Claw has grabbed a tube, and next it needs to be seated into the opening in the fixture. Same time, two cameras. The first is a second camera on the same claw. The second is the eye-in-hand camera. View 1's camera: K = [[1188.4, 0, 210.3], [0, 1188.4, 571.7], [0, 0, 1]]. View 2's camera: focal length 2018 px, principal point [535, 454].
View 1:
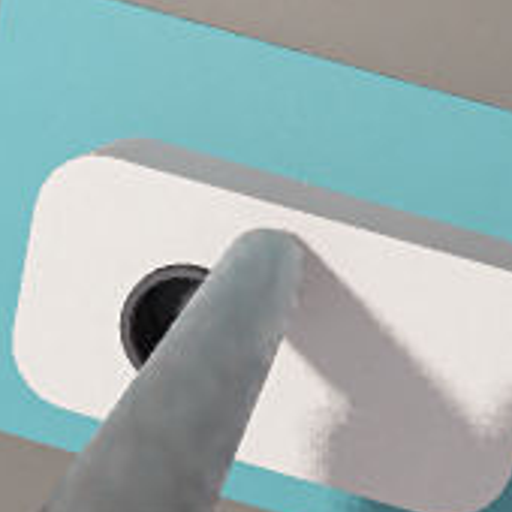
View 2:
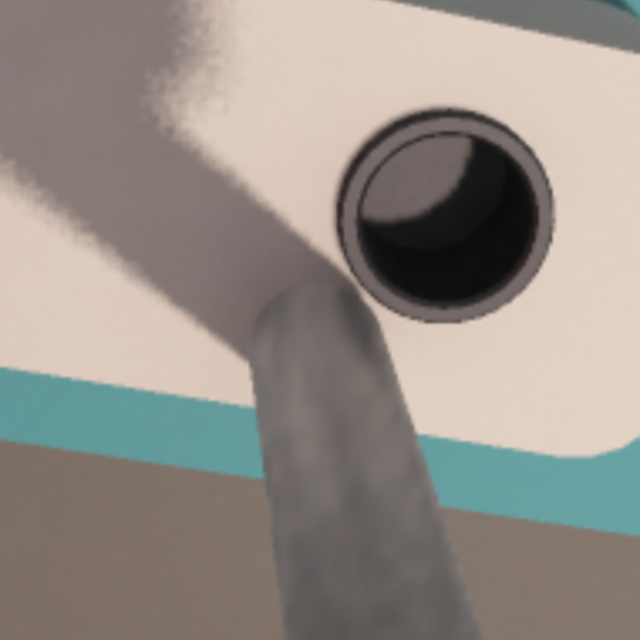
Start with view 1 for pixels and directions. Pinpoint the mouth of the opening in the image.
[182, 332]
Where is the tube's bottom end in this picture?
[264, 271]
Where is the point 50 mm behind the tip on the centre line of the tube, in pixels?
[213, 362]
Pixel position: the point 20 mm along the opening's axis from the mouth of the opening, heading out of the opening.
[159, 364]
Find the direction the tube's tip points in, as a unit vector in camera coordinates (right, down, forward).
[0.17, -0.45, 0.88]
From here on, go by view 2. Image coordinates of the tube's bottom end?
[316, 348]
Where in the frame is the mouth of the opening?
[448, 221]
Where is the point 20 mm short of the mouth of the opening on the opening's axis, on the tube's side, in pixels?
[475, 283]
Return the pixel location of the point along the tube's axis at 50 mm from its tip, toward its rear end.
[362, 548]
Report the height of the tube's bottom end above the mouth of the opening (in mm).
3 mm
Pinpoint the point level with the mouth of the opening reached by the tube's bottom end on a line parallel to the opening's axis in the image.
[314, 336]
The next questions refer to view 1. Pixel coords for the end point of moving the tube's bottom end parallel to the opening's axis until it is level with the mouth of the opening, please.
[266, 266]
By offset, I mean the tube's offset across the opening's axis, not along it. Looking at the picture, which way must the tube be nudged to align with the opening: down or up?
Down
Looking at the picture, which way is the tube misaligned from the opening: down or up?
Up
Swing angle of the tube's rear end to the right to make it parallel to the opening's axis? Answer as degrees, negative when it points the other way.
0
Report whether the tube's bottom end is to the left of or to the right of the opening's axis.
Right
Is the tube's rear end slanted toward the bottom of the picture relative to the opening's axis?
Yes
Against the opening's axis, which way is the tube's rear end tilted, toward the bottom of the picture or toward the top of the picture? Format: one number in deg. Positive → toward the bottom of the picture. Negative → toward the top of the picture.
+2
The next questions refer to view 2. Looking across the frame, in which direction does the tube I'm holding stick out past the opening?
To the left.
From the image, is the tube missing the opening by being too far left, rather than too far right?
Yes
